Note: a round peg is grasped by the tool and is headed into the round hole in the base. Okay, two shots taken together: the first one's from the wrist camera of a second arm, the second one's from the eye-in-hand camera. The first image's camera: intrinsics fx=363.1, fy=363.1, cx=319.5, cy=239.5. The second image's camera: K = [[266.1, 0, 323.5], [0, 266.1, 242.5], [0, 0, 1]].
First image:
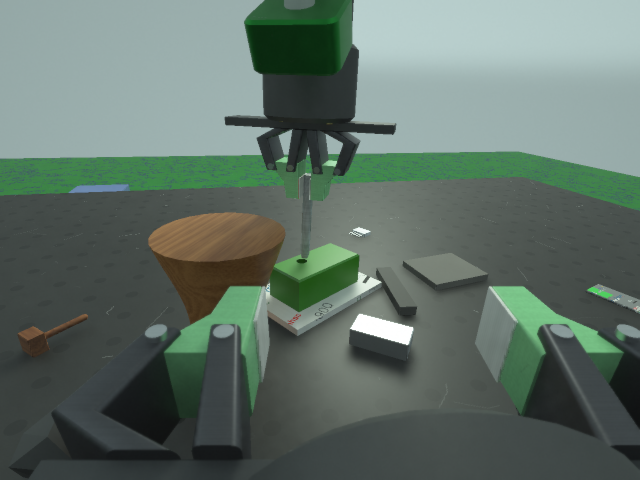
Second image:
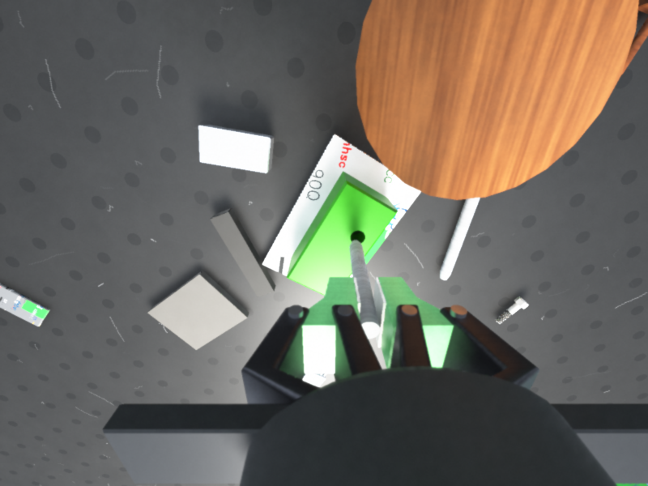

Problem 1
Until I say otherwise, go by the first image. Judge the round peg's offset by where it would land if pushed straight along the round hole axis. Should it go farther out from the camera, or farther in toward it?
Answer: Farther in toward the camera, 2.7 mm.
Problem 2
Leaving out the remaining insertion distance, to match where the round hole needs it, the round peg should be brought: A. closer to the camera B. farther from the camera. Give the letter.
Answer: A
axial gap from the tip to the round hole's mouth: 2.1 mm
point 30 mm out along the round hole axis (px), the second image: (364, 263)
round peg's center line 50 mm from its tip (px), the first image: (307, 199)
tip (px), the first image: (304, 257)
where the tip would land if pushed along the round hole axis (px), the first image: (304, 259)
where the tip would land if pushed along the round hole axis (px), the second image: (355, 242)
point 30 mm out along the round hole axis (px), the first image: (302, 226)
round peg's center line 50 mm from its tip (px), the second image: (363, 296)
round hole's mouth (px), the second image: (357, 237)
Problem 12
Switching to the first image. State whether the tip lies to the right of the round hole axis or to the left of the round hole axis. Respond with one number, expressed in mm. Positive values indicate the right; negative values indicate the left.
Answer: +2.3
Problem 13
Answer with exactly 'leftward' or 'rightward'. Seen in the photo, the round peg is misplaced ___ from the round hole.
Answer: rightward
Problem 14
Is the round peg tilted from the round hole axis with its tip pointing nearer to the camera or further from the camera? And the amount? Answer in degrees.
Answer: further, 1°
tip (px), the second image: (355, 244)
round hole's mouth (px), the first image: (301, 261)
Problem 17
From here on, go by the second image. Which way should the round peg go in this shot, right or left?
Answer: It should go right.
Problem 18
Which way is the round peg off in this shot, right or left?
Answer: It's off to the left.
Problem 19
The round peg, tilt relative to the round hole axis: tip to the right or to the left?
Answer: right
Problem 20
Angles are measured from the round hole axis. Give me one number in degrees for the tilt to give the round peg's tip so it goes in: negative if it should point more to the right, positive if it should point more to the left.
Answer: +2°
